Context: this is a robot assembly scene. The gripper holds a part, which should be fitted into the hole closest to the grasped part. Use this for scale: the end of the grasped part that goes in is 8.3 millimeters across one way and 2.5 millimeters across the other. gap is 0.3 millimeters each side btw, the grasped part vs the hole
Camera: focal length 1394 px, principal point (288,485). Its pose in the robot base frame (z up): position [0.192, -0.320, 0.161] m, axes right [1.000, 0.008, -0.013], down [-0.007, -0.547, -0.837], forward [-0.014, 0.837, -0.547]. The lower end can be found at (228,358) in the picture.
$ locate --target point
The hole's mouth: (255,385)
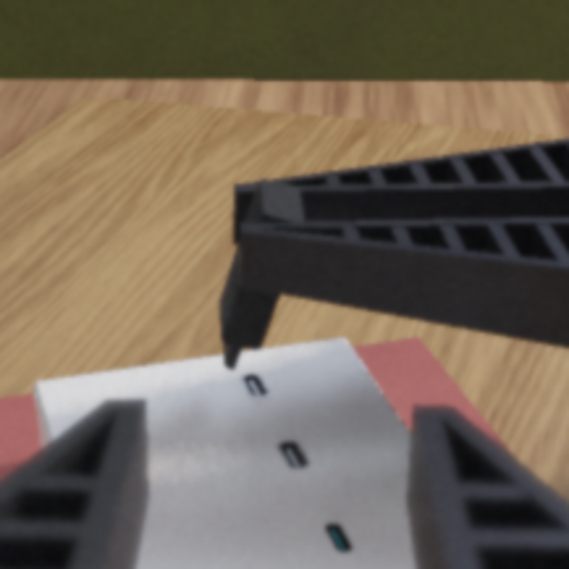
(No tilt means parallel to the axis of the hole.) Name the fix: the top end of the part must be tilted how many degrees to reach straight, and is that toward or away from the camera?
7.0 degrees away from the camera

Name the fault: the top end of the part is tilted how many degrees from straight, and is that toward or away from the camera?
7.0 degrees toward the camera

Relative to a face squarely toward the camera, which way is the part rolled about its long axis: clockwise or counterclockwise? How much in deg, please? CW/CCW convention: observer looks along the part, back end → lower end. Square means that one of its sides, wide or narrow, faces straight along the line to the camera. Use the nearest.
Can't tell exactly from this view: somewhere between 1.0° counterclockwise and 29.0° counterclockwise. A closer look or another angle would help.

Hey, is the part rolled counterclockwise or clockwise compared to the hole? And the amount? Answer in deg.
Unclear from this view: probably between 21.0° clockwise and 7.0° counterclockwise. I'd look again from closer, or from another side.

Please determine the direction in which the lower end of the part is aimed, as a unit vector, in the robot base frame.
[-0.31, 0.10, -0.95]

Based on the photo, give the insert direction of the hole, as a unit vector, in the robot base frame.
[0.00, 0.00, -1.00]

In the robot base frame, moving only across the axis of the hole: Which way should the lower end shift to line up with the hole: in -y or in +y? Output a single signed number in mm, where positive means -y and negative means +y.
-1

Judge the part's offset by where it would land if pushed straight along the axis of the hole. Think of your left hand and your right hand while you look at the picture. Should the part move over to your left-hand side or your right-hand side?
It should move over to the right-hand side.

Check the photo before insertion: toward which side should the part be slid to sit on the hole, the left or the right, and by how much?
The right, 5 mm

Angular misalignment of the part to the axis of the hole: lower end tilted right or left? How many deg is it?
Left, 17.5°

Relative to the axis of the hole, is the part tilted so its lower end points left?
Yes

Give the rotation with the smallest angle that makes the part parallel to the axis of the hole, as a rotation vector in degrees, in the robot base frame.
[-6, -18, 0]
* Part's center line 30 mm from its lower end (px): (275,220)
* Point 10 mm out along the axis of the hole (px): (253,338)
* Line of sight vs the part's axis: 56.7°
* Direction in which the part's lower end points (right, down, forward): [-0.29, 0.74, 0.61]
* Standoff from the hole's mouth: 6 mm
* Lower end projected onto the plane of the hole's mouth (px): (230,388)
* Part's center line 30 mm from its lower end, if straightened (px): (222,206)
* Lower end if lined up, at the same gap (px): (254,355)
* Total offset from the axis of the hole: 5 mm
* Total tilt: 18.9°
